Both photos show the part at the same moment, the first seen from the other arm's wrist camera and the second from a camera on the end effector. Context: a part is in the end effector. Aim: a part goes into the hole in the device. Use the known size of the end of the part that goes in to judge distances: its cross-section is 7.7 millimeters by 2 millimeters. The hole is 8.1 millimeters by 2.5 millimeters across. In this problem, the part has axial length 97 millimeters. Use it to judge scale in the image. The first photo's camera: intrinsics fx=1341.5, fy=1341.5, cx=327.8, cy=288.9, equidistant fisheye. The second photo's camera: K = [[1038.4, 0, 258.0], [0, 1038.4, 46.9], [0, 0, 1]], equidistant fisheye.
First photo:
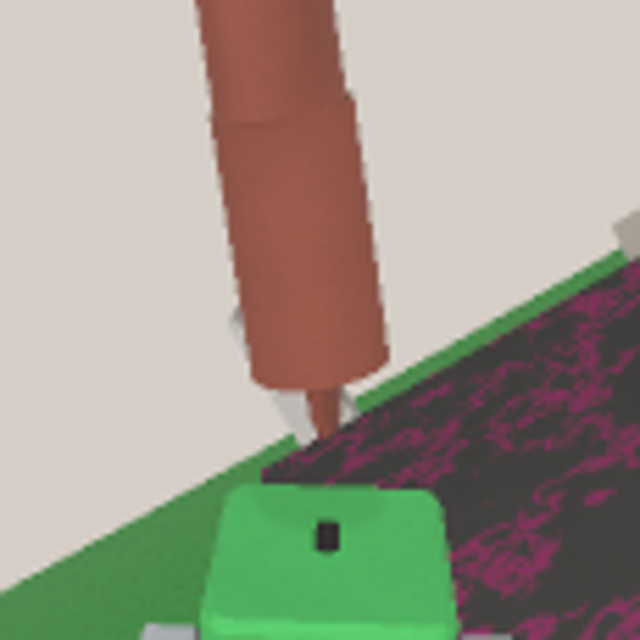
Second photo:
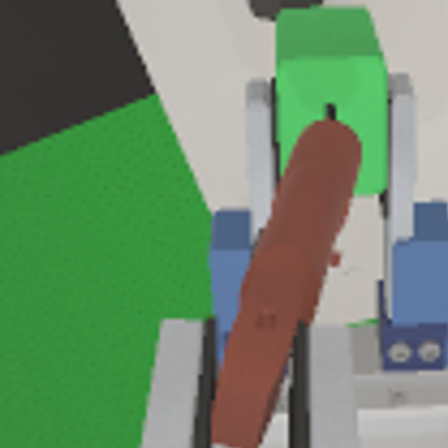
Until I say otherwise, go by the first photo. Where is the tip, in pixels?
[330, 428]

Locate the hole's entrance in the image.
[327, 536]

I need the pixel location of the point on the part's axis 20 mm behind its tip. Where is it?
[301, 239]

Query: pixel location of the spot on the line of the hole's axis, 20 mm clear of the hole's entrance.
[333, 356]

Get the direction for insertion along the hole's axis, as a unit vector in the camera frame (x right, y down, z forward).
[-0.03, 0.96, 0.27]

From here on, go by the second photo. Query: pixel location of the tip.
[332, 139]

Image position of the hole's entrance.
[330, 119]

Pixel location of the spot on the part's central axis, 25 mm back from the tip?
[316, 188]

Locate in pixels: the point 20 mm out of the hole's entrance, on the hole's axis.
[334, 154]

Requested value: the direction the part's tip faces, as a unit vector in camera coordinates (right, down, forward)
[0.19, -0.29, 0.94]

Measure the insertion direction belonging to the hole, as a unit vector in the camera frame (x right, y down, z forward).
[0.02, -0.29, 0.96]

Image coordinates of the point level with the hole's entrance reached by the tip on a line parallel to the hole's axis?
[330, 119]

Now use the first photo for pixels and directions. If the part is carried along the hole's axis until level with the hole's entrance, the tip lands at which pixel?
[326, 536]

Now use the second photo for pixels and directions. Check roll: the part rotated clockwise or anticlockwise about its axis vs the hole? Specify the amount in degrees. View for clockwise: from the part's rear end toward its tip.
Unclear from this view: probably between 37° clockwise and 5° clockwise. I'd look again from closer, or from another side.

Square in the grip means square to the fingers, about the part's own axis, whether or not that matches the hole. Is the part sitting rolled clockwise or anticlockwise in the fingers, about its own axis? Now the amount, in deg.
Unclear from this view: probably between 24° clockwise and 8° anticlockwise. A closer look or another angle would help.
